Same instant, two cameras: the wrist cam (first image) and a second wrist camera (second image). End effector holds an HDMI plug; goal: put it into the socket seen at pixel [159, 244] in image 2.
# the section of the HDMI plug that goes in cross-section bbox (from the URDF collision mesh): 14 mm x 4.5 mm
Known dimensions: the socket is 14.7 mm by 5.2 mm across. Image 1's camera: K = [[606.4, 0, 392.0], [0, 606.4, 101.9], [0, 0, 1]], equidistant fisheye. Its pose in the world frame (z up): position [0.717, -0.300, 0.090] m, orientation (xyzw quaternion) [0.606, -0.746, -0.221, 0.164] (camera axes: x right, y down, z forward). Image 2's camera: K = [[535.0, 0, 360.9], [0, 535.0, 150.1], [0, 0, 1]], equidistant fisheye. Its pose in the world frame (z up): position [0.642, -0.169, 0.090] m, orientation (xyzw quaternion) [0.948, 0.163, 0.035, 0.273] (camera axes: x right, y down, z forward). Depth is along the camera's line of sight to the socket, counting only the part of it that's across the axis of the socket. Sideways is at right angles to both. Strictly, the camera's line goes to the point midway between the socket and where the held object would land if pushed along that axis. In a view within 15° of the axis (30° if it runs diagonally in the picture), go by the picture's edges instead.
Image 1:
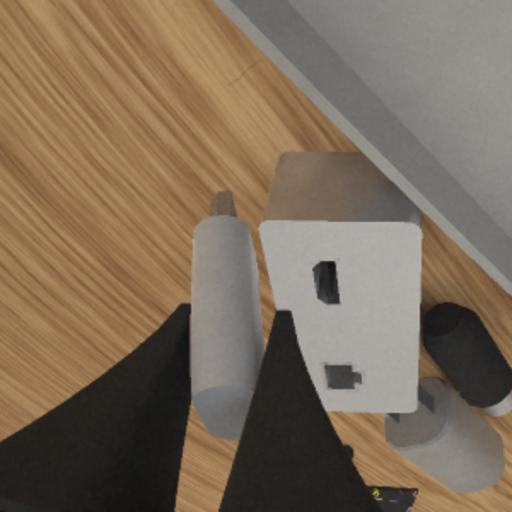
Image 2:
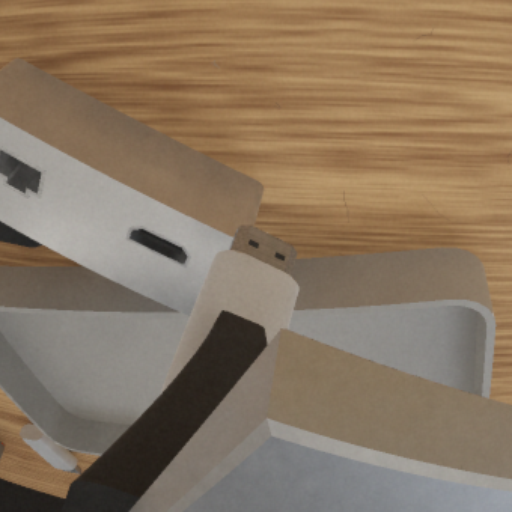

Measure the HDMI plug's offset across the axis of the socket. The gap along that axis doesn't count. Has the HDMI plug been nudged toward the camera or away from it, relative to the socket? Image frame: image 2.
Toward it

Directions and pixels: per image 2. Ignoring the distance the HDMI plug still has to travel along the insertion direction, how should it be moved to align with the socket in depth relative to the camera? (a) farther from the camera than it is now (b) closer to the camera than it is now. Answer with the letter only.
a

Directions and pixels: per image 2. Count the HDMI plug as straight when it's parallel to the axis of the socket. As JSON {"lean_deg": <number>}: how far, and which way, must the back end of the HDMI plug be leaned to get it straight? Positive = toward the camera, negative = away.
{"lean_deg": 13}

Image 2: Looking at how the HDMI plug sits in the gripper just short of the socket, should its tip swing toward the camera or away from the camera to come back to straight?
Its tip should swing 13° away from the camera.

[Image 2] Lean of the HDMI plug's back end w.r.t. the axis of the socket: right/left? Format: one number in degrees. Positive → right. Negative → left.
-3

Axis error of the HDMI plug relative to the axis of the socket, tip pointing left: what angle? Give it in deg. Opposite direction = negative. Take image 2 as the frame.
-3

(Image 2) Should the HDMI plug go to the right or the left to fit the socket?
It should go to the left.

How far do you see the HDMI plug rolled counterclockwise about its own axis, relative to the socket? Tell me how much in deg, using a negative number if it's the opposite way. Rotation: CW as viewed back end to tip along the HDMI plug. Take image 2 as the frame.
0
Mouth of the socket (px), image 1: (326, 283)
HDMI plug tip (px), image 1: (226, 216)
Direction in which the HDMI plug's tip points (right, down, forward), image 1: [-0.21, -0.54, 0.82]
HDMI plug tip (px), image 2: (268, 239)
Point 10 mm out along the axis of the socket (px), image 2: (145, 274)
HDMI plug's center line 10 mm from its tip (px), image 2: (255, 276)
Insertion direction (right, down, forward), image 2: [0.02, -0.53, 0.85]
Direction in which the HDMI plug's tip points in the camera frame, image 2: [0.17, -0.67, 0.73]
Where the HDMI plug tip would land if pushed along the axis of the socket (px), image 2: (269, 234)
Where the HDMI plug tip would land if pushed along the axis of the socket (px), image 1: (228, 210)
